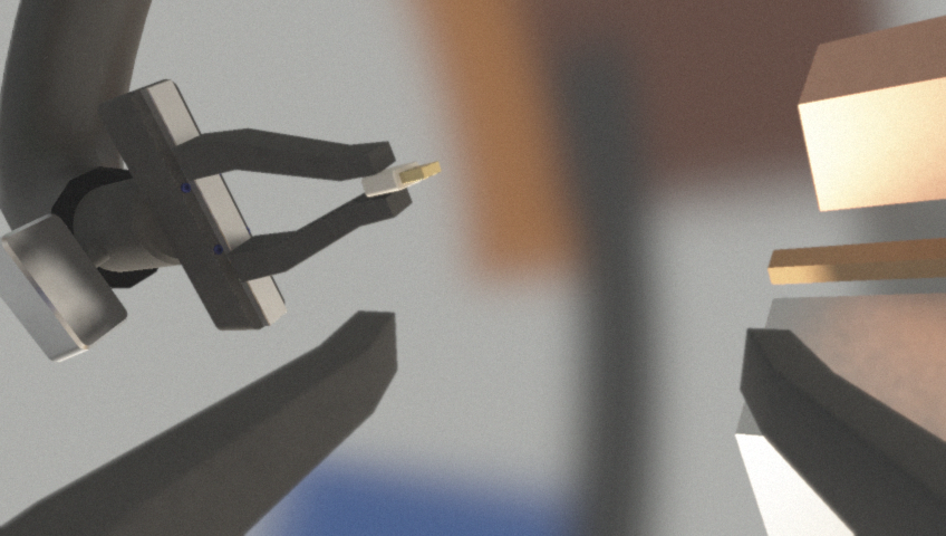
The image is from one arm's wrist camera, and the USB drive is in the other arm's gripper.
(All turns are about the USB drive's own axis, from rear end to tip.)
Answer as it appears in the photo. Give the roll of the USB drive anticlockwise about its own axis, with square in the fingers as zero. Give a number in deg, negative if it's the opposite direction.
-9

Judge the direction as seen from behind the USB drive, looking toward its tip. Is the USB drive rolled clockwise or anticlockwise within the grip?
Anticlockwise

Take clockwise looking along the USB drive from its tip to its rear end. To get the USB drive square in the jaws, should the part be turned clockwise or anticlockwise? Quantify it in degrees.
Anticlockwise, 9 degrees
